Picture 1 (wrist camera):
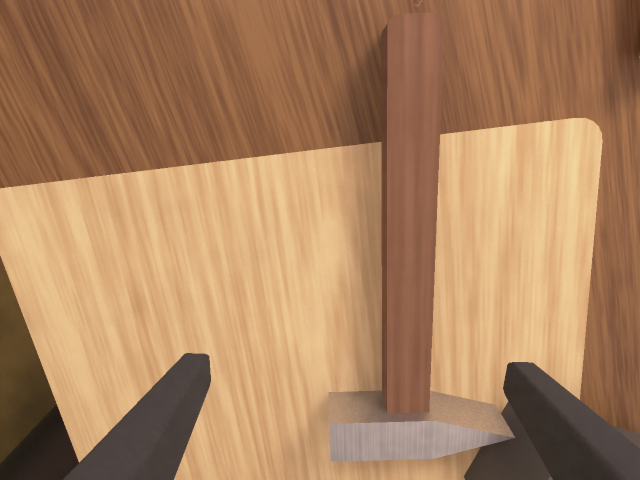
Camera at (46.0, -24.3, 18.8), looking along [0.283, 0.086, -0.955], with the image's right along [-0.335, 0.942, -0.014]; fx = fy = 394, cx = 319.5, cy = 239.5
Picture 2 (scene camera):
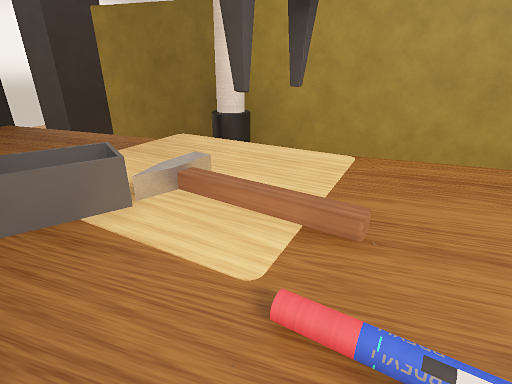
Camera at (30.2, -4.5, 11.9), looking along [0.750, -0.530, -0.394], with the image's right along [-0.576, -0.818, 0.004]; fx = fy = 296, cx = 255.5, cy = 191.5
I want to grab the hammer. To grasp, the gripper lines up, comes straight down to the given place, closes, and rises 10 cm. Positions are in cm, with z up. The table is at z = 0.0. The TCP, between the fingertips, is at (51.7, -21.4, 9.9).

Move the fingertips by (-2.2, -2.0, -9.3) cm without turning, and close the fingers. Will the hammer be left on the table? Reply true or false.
true

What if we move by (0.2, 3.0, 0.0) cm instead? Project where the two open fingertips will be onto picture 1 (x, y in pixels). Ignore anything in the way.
(314, 408) and (600, 416)

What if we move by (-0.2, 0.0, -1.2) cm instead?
(223, 337) and (491, 344)

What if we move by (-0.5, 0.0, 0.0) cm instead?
(215, 351) and (514, 359)
